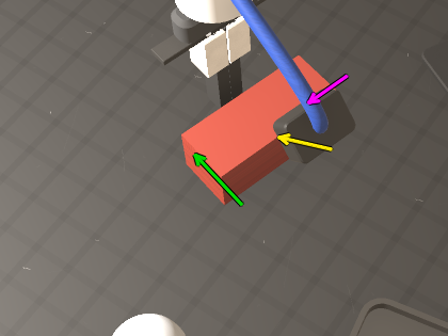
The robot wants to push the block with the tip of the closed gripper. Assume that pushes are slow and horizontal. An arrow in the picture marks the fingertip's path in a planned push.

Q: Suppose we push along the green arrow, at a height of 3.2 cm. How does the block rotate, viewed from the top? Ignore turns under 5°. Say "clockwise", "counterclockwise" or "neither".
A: clockwise
